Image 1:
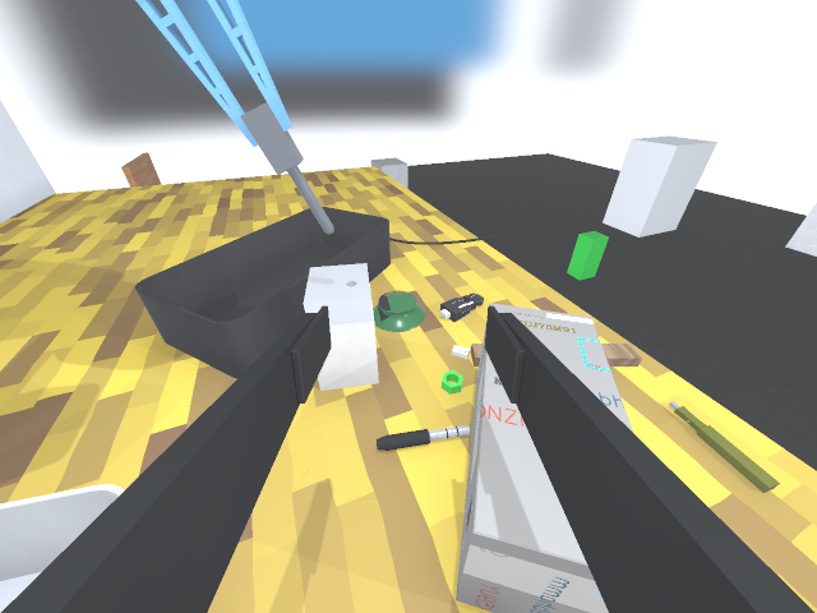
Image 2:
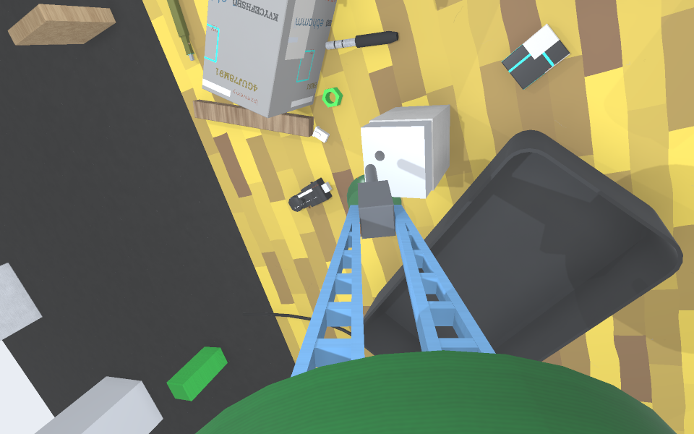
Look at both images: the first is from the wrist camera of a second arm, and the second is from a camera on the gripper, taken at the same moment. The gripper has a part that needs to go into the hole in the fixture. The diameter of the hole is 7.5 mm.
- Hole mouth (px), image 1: [351, 283]
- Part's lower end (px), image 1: [331, 233]
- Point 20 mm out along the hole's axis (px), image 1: [348, 259]
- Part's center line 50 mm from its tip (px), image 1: [286, 158]
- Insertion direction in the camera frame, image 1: [0.00, 0.84, 0.55]
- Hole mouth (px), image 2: [379, 155]
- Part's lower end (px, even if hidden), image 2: [370, 168]
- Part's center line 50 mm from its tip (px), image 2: [374, 198]
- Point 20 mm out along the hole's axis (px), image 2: [369, 163]
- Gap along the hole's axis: 41.9 mm
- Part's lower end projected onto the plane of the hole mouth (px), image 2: [391, 150]
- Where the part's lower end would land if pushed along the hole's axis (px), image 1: [339, 287]
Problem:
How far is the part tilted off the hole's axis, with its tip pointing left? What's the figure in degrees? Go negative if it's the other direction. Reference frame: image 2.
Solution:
23
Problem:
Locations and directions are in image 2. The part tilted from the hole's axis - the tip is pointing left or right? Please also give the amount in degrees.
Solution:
Left, 23°
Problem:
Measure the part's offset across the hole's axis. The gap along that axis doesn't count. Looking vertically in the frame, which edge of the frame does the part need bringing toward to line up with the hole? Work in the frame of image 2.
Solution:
The bottom edge
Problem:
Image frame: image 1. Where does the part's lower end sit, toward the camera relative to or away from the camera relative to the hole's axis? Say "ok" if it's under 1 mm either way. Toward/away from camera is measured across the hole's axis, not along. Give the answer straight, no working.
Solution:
Toward
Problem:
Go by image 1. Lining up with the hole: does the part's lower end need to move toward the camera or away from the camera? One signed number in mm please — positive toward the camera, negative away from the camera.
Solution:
-3.1
